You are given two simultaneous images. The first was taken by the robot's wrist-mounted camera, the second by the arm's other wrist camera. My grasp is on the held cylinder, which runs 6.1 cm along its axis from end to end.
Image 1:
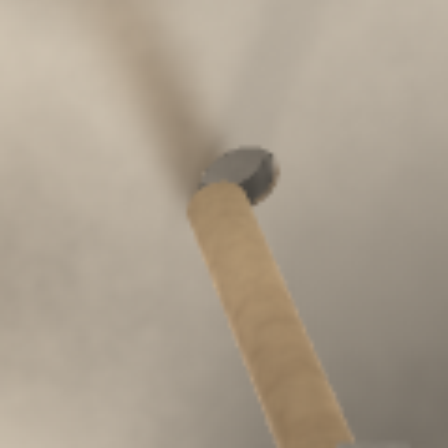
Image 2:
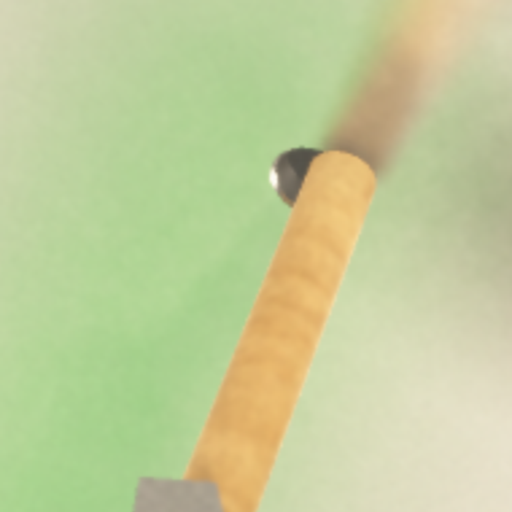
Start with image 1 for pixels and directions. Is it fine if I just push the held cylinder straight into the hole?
No. Tilt the held cylinder's rear end 3° away from the viewer, pivoting on its leading end. Shift the held cylinder 2.3 mm to the right and 1.1 mm toward the viewer. Then push it straight in.
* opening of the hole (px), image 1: (239, 180)
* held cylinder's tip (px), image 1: (217, 207)
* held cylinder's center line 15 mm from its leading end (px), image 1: (274, 344)
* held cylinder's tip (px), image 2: (343, 177)
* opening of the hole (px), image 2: (313, 183)
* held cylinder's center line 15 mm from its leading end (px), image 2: (278, 344)
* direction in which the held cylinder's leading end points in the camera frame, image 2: [0.33, -0.53, 0.78]
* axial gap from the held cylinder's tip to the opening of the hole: 0.3 mm
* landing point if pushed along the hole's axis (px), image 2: (344, 174)
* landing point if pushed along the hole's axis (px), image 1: (216, 204)

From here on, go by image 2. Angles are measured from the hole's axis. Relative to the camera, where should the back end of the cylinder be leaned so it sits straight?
Toward the camera

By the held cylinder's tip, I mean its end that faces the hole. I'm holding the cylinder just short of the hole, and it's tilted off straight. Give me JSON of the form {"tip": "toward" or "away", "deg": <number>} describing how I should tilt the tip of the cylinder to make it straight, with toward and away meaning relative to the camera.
{"tip": "away", "deg": 3}
